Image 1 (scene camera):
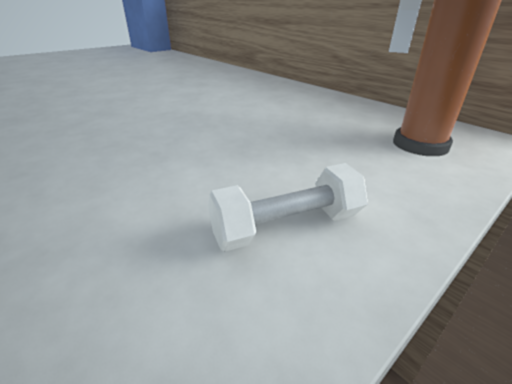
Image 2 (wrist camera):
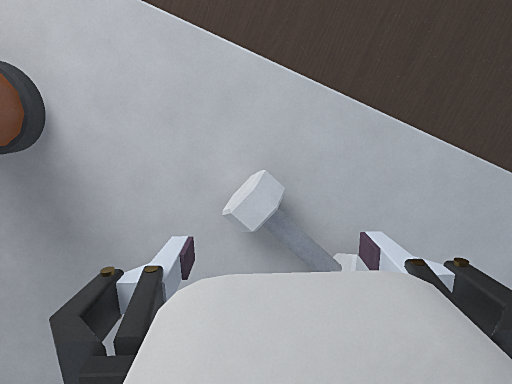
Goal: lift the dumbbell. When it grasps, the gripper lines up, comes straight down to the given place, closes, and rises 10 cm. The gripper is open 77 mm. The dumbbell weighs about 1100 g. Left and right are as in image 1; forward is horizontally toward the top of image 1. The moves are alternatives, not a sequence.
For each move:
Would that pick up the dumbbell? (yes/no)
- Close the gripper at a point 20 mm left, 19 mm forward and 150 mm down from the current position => no
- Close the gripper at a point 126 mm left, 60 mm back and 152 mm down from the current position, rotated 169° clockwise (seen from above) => no
